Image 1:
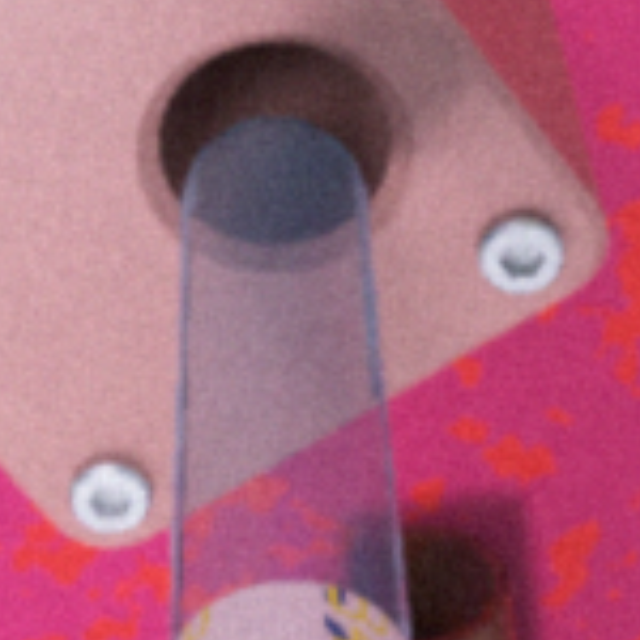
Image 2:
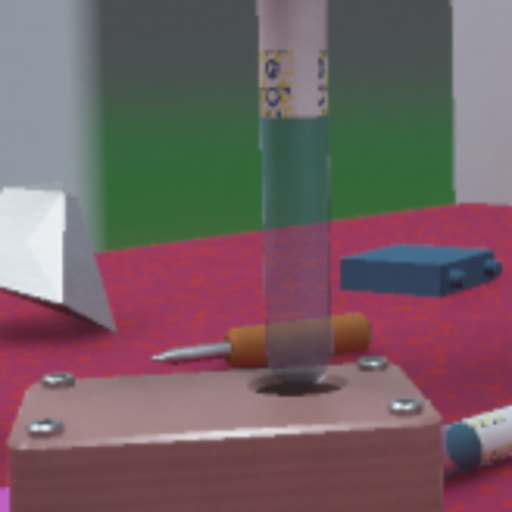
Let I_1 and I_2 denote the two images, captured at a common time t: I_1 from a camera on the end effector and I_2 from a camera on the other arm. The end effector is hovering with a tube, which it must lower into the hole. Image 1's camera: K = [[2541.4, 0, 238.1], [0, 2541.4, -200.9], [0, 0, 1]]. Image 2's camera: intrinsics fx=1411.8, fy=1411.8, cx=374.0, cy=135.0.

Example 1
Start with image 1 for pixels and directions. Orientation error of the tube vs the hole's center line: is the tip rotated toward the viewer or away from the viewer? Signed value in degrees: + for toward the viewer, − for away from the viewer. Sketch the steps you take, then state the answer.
Tip at (273, 162)
30 mm back along its center line: (282, 462)
If it were straight, that would be at (281, 461)
The difference has a component of 1.0 px away from the viewer
At about 15.74 px/mm, that's 1.0 / 15.74 = 0.1 mm
Its back end leans asin(0.1 / 30) = 0° that way
=> 0
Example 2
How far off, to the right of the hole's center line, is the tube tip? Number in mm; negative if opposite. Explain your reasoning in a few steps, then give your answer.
Tip at (273, 162), hole at (275, 155)
Gap along the axis ≈ 0.2 mm
Pushed straight in, it lands at (273, 161)
Its miss has a component of 2.2 px to the left
Scale that way ≈ 15.87 px/mm
Offset = 2.2 / 15.87 = 0.1 mm
=> -0.1
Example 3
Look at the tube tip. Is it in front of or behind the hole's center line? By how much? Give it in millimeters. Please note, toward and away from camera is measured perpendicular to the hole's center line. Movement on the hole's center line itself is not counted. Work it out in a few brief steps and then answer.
Image 1: tip at (273, 162), hole at (275, 155)
Image 2: tip at (299, 383), hole at (297, 383)
Let g be the gap along the axis, d the offset away from image 1's camera, and s the offset to the right in image 1
s ≈ -0.1 mm
In image 1 it looks 0.5 mm out along the axis: 0.51 g + 0.86 d = 0.5
In image 2 it looks 0.1 mm out along the axis: 0.97 g - 0.1 d + 0.2 s = 0.1
Solving: g = 0.2 mm, d = 0.5 mm
=> 0.5 mm behind
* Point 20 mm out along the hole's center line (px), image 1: (280, 340)
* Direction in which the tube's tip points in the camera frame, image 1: [0.00, -0.39, 0.92]
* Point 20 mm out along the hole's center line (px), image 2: (295, 268)
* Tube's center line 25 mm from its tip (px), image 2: (296, 238)
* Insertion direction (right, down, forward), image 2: [0.02, 1.00, 0.05]
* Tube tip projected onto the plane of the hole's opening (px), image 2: (299, 384)
